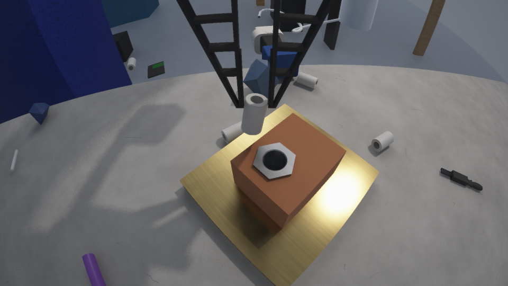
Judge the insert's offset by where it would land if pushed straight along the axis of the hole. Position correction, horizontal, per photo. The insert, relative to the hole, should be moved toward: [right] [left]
Right
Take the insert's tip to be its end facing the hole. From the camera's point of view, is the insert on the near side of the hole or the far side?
The far side.
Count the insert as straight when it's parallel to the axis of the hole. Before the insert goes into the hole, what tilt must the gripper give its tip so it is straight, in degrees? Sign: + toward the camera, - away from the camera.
-6°
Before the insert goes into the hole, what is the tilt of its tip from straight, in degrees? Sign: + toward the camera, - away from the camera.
+6°
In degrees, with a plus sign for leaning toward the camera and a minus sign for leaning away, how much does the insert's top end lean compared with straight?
-6°
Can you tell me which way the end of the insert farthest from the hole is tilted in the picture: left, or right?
Right
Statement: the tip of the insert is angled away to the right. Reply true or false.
false
